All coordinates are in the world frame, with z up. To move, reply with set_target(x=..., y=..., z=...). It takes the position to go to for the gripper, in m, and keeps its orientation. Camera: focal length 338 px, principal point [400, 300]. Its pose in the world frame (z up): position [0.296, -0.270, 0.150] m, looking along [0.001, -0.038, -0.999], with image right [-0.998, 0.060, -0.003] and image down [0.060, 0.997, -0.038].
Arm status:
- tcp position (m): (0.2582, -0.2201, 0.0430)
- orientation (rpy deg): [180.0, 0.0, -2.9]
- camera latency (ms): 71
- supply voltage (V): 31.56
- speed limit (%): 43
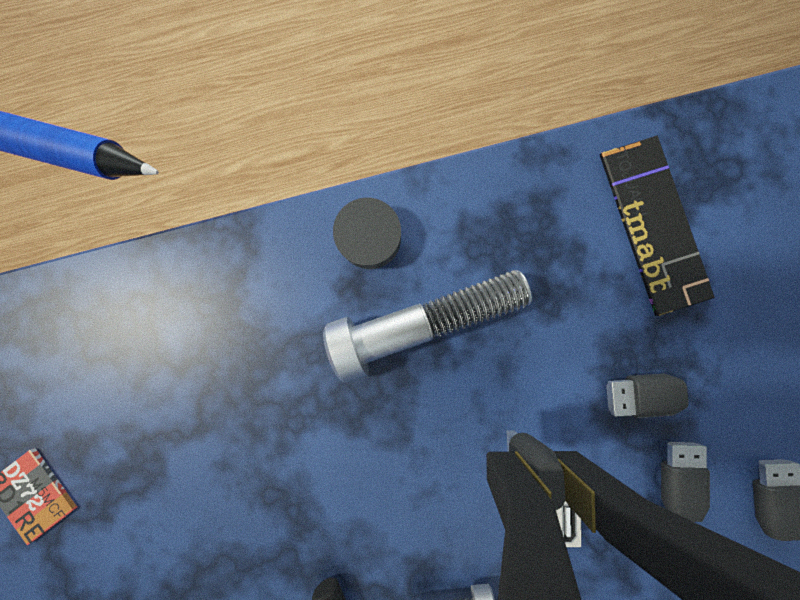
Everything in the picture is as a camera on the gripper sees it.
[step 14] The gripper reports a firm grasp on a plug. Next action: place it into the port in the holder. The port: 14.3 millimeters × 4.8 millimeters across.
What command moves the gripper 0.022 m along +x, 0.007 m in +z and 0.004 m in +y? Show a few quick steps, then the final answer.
Now at (0.2582, -0.2201, 0.0430)
Move by (0.0220, 0.0040, 0.0070)
x: 0.2582 + 0.0220 = 0.2802
y: -0.2201 + 0.0040 = -0.2161
z: 0.0430 + 0.0070 = 0.0500
Final answer: set_target(x=0.2802, y=-0.2161, z=0.0500)
